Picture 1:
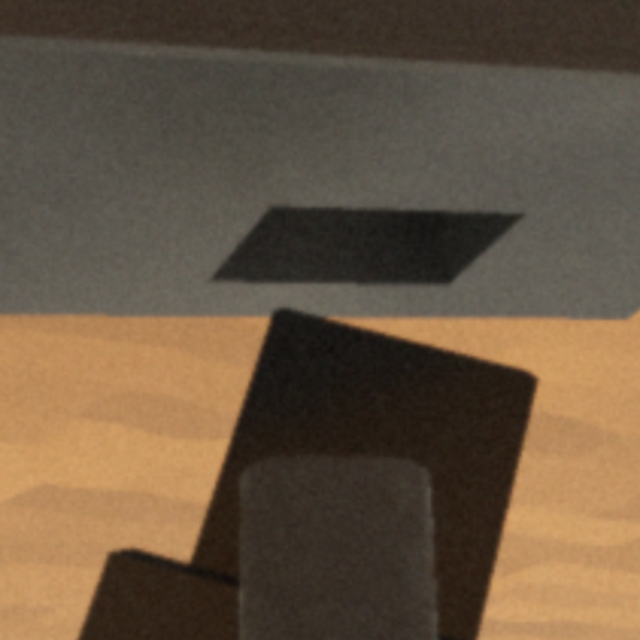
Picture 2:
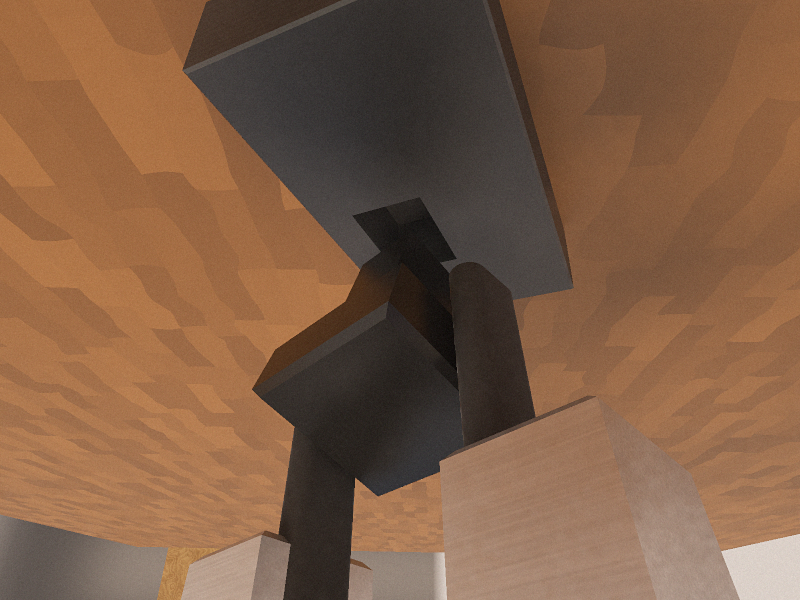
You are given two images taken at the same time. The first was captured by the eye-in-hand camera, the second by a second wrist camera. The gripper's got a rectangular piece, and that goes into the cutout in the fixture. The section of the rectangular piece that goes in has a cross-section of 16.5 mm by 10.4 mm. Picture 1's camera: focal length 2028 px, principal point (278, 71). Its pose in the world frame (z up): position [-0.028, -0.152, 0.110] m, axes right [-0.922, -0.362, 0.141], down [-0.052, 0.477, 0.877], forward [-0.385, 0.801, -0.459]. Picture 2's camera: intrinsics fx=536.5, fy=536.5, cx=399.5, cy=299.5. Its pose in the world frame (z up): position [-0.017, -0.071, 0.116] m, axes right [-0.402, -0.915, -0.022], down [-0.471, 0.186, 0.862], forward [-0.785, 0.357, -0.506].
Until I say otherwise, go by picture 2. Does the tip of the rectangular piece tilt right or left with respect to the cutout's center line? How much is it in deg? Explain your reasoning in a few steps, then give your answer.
Tip at (421, 282)
20 mm back along its center line: (397, 364)
If it were straight, that would be at (421, 401)
The difference has a component of 23.8 px left
At about 7.33 px/mm, that's 23.8 / 7.33 = 3.2 mm
Its rear end leans asin(3.2 / 20) = 9° that way, so its tip points right
So: 9° right
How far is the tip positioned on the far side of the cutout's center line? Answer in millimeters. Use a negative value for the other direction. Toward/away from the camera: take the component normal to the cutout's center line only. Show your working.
Picture 2: tip at (421, 282), cutout at (407, 238)
Picture 1: tip at (402, 374), cutout at (365, 248)
Let g be the gap along the axis, d the offset away from picture 2's camera, and s the offset to the right in picture 2
s ≈ 2.4 mm
In picture 2 it looks 7.0 mm out along the axis: 0.8 g + 0.6 d - 0.01 s = 7.0
In picture 1 it looks 0.9 mm across the axis (right is positive): 0.64 d + 0.77 s = 0.9
Solving: g = 9.9 mm, d = -1.5 mm
So: -1.5
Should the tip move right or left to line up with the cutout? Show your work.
Tip at (421, 282), cutout at (407, 238)
Gap along the axis ≈ 9.8 mm
Pushed straight in, it lands at (421, 233)
Its miss has a component of 14.0 px right
Scale that way ≈ 5.84 px/mm
Offset = 14.0 / 5.84 = 2.4 mm
So: Left
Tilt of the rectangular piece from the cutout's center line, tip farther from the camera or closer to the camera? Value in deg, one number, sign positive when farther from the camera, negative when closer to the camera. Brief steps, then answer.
If it were straight, the rectangular piece would be seen about 58° from end-on
It's seen about 34° from end-on
Its rear end leans 58 - 34 = 24° closer to the camera, so its tip points farther from the camera
So: 24
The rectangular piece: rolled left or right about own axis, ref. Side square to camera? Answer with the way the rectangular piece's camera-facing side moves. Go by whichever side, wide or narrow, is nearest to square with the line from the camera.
Right
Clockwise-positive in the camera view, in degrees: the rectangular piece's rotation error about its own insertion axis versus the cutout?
-21°
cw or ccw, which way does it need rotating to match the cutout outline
cw
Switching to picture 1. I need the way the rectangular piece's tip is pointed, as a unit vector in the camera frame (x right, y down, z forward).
[0.28, -0.76, 0.59]
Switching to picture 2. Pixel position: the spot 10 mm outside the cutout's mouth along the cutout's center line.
(406, 287)
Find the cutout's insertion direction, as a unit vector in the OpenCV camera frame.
[0.02, -0.86, 0.51]
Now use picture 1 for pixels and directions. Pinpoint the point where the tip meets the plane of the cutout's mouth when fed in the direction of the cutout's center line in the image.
(376, 230)
